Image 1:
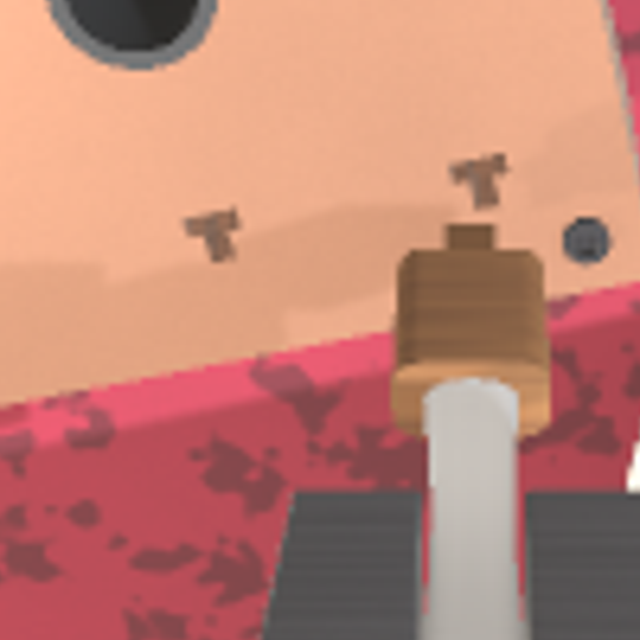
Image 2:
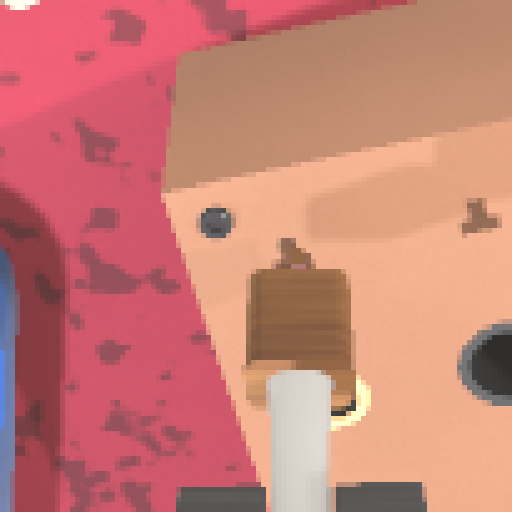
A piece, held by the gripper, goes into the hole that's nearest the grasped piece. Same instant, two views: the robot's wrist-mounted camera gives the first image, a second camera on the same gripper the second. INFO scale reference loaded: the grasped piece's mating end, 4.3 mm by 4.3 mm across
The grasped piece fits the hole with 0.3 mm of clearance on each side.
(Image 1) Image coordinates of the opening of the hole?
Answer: x=482, y=184

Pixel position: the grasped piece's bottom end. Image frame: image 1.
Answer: x=470, y=245

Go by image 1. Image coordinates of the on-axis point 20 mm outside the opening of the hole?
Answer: x=484, y=307

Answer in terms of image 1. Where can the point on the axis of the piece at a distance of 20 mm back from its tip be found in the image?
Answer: x=471, y=380

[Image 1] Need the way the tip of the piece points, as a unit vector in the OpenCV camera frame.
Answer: [-0.01, -0.53, 0.85]

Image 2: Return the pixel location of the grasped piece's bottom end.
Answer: x=298, y=261

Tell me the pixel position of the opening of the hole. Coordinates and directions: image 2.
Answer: x=290, y=255

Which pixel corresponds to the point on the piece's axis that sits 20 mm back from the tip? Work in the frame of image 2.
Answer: x=299, y=368

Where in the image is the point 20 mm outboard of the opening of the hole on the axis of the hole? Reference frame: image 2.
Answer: x=291, y=359

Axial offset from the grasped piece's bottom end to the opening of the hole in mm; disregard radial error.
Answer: 5 mm

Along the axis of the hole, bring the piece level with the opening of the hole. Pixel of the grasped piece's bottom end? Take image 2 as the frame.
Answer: x=298, y=235

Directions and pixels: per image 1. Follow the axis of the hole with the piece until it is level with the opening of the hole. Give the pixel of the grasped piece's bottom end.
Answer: x=470, y=214

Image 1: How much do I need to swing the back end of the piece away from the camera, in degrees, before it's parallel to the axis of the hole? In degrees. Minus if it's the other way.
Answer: -0.8

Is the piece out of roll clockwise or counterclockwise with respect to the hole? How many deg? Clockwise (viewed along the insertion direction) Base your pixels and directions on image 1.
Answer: Can't tell exactly from this view: somewhere between 29.0 deg clockwise and 5.0 deg counterclockwise. A closer look or another angle would help.

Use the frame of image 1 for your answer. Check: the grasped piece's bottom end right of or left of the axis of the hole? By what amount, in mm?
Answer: 1 mm left

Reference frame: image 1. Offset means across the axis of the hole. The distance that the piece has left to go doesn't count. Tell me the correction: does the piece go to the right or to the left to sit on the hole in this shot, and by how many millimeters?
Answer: To the right, 1 millimeter

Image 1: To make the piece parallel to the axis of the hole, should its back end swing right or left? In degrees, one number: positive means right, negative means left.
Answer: -0.2

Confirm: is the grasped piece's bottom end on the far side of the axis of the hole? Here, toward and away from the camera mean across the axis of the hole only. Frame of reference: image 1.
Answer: Yes
